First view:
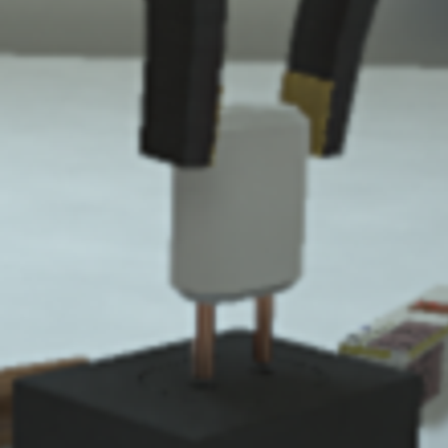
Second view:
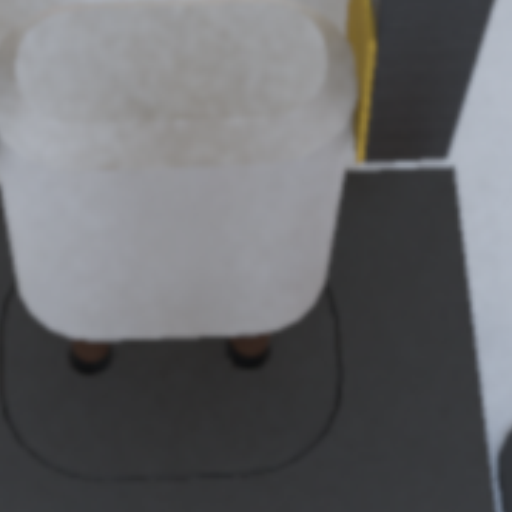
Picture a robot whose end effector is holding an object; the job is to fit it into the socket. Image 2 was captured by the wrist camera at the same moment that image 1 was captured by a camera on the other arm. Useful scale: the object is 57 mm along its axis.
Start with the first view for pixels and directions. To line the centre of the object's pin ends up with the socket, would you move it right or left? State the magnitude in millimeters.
0.0 mm

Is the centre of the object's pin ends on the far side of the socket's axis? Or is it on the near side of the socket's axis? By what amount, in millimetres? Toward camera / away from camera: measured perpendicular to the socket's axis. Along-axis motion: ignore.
near side, 0.2 mm

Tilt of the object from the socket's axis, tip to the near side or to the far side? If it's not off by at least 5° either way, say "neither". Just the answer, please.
neither
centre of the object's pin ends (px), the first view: [233, 369]
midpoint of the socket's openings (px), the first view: [233, 378]
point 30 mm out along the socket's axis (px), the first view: [238, 243]
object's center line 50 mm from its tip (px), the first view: [241, 142]
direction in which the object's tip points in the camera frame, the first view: [-0.03, 0.98, 0.20]
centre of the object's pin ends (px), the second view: [170, 343]
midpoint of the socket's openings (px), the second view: [169, 351]
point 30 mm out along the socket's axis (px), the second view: [169, 226]
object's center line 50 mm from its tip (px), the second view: [170, 108]
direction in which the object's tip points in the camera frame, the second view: [0.05, 0.39, 0.92]
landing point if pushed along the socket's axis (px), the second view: [170, 350]
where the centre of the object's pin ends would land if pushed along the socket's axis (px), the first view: [233, 378]
